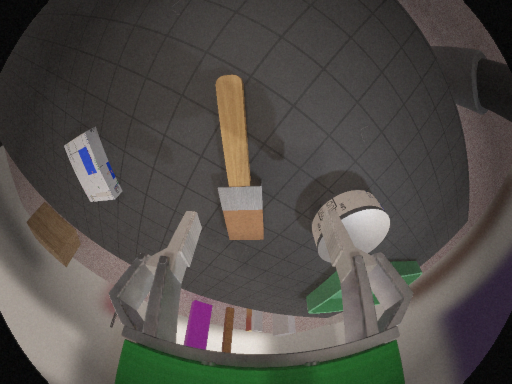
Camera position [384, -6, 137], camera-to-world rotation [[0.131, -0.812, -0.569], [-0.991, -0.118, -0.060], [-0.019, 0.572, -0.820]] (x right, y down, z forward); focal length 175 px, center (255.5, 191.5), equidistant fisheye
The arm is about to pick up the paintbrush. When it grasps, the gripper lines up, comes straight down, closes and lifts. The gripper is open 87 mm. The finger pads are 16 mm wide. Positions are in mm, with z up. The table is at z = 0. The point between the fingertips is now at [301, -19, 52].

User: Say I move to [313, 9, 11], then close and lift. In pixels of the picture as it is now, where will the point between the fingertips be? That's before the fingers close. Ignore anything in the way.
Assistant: [229, 171]

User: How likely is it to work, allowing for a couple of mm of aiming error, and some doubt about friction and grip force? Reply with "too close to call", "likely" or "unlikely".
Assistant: too close to call

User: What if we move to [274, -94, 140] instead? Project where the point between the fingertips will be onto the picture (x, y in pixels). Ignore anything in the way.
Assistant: [368, 346]

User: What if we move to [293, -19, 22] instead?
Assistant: [259, 202]

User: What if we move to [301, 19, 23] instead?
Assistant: [214, 190]
